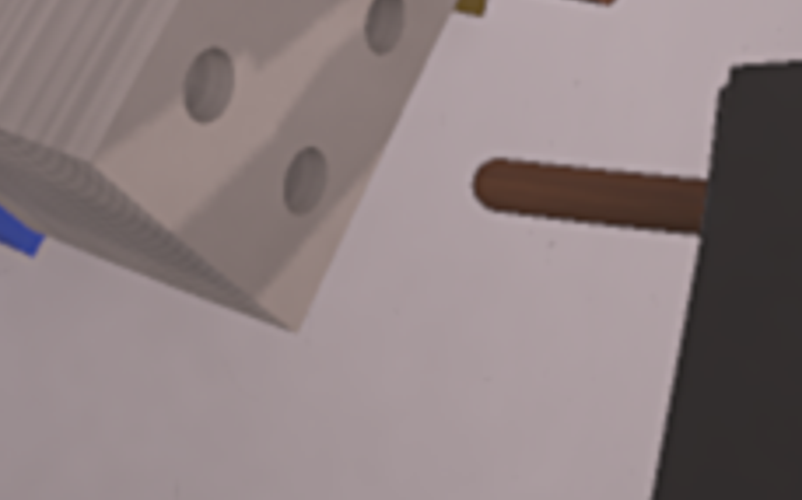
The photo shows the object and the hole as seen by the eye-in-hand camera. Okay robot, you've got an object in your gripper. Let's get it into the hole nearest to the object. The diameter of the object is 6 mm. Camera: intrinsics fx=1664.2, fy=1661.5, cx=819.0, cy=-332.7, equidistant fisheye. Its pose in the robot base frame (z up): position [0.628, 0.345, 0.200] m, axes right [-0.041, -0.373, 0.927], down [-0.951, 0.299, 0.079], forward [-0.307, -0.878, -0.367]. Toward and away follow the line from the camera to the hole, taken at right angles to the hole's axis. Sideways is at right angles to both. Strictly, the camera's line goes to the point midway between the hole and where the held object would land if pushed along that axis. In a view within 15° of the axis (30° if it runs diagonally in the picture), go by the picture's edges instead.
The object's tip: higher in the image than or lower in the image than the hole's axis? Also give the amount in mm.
Higher, 5.1 mm
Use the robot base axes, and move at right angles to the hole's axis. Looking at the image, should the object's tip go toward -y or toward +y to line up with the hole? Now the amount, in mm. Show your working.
Move toward the bottom of the picture ≈ 5.1 mm, along [-0.74, 0.67, 0.00]
Move away from the viewer ≈ -4.9 mm, along [-0.67, -0.74, 0.00]
y: 5.1 × 0.67 + -4.9 × -0.74 = 7.0 mm
So: +y, 7.0 mm
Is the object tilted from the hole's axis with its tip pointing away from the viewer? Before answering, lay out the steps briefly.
Tip at (477, 182)
20 mm back along its center line: (639, 201)
If it were straight, that would be at (643, 224)
The difference has a component of 7.6 px toward the viewer
At about 4.15 px/mm, that's 7.6 / 4.15 = 1.8 mm
Its back end leans asin(1.8 / 20) = 5° that way, so its tip points away from the viewer
So: Yes
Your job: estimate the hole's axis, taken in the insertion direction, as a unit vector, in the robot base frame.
[0.00, 0.00, -1.00]
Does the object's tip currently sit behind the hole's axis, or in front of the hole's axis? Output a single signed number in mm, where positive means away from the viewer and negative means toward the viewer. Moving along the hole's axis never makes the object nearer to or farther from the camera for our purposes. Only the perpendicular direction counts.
+4.9
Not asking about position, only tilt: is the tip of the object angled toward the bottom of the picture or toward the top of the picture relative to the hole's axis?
Down
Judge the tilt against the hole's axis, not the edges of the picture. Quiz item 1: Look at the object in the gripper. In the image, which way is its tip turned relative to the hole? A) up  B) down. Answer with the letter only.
B
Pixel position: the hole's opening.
(305, 181)
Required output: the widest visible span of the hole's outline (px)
70 px
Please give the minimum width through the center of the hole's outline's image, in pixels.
42 px
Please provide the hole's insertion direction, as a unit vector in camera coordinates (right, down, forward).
[-0.93, -0.08, 0.37]
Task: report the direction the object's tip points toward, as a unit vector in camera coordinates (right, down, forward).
[-0.91, 0.06, 0.40]
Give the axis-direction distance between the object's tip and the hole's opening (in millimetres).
18.2 mm
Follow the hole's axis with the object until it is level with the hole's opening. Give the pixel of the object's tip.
(342, 145)
